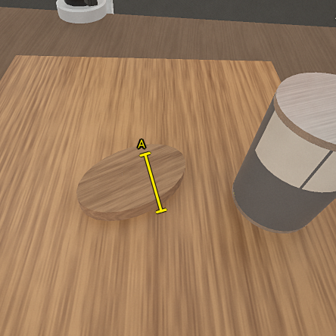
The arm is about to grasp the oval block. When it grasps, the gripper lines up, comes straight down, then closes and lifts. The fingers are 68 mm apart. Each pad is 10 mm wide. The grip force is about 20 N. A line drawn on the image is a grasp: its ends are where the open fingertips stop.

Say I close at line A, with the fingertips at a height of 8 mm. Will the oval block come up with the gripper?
No.
